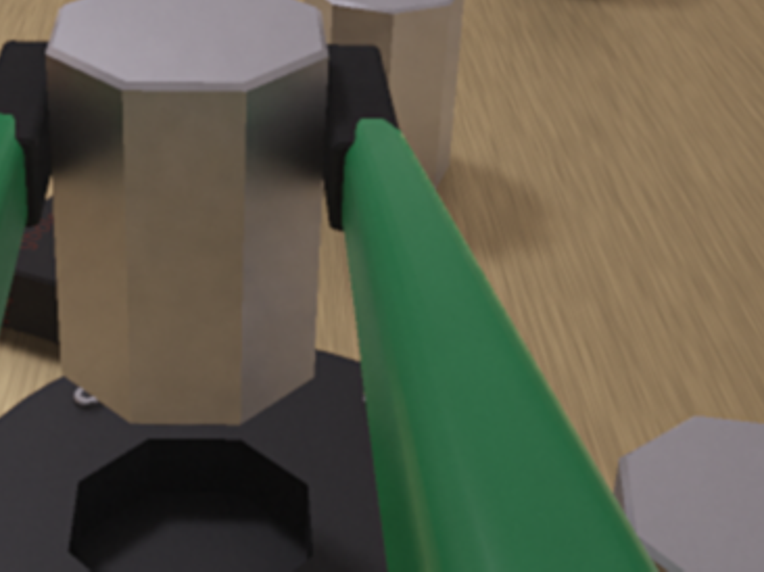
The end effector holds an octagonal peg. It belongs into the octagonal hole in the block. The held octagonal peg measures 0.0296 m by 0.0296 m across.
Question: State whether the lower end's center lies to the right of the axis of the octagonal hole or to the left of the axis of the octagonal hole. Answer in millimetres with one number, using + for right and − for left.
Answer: -0.3
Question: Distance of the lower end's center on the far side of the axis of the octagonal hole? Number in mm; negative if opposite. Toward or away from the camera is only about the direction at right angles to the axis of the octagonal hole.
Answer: 0.2
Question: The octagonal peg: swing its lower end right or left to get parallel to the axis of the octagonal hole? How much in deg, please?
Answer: 0.1° left
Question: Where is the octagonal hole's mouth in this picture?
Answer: (191, 517)
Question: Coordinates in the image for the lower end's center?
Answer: (189, 348)
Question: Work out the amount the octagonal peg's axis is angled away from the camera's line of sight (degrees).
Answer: 53.8
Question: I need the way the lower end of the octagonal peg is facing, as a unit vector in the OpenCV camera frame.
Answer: [-0.01, 0.91, 0.42]
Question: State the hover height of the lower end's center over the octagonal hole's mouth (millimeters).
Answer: 26.4
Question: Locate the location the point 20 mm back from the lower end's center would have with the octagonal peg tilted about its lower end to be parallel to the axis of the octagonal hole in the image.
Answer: (189, 206)
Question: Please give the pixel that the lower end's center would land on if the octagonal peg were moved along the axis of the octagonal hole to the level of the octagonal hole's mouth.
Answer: (189, 516)
